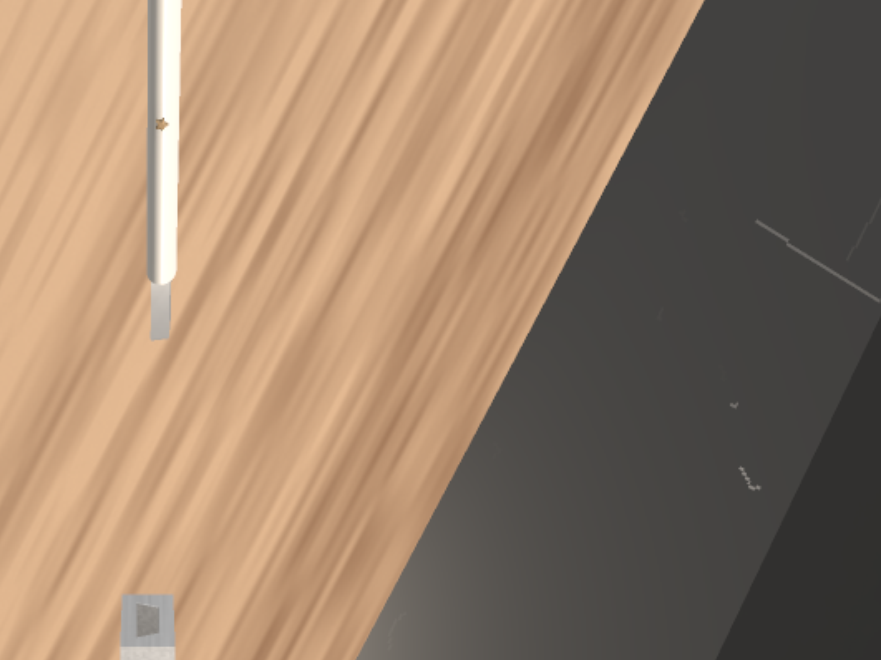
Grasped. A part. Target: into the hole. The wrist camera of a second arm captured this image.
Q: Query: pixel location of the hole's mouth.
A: [147, 619]
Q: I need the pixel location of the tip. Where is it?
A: [160, 329]
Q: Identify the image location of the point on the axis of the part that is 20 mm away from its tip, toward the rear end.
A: [163, 82]
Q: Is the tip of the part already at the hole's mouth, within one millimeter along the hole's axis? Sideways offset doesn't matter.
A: no
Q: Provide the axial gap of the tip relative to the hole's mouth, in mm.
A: 30 mm
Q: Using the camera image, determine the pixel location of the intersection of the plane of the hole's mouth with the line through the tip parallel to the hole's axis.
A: [159, 617]
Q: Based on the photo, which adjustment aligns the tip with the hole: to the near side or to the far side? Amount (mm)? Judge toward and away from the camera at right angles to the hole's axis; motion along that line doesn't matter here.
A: 0 mm
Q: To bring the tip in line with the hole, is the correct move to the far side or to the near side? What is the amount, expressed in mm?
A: 0 mm
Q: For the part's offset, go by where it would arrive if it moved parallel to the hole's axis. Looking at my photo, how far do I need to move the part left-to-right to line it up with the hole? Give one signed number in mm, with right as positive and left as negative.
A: -1 mm
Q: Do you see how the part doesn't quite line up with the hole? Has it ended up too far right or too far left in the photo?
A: It's ended up too far right.
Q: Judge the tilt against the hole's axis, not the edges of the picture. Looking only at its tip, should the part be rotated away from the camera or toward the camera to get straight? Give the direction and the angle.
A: Toward the camera, 4°
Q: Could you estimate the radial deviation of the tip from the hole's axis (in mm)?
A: 1 mm
